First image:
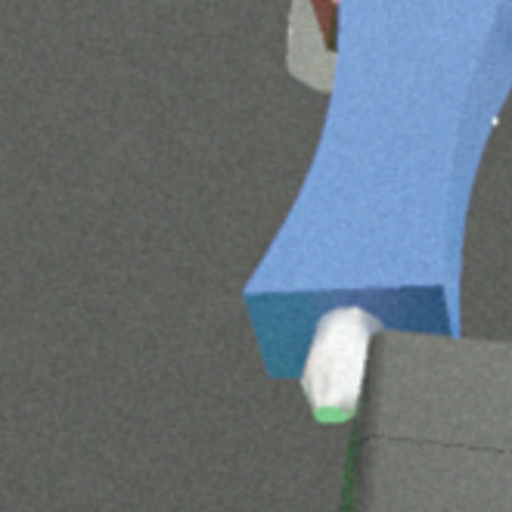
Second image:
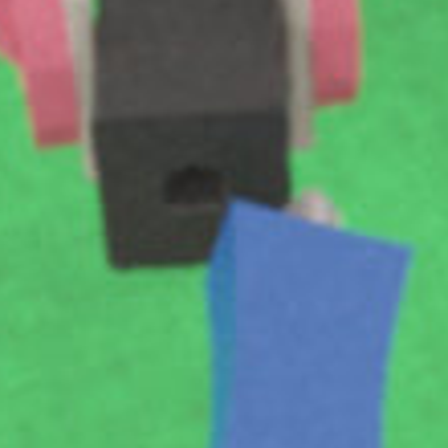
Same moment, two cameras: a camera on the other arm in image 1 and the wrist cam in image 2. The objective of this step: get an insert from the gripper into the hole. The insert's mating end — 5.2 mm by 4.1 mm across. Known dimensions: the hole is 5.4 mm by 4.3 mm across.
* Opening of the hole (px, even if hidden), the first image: [470, 422]
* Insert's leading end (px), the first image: [330, 415]
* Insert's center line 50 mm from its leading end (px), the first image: [437, 9]
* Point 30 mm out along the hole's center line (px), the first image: [478, 145]
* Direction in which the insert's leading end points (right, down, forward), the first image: [-0.26, 0.78, -0.57]
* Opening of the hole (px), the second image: [195, 193]
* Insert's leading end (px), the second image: [312, 199]
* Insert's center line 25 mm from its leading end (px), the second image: [296, 415]
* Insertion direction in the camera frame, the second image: [-0.02, -0.63, 0.77]
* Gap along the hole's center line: 0.3 mm
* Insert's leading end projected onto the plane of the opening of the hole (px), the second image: [312, 197]
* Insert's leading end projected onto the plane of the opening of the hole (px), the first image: [329, 418]

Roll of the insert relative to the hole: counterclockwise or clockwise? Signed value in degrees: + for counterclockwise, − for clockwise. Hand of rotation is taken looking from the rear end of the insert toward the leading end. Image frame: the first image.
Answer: -18

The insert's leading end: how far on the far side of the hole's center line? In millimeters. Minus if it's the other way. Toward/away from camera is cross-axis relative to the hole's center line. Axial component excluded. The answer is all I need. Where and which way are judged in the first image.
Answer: +0.2

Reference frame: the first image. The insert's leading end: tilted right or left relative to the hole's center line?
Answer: Left

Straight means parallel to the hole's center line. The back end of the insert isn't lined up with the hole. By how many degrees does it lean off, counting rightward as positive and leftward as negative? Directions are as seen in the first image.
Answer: +7°
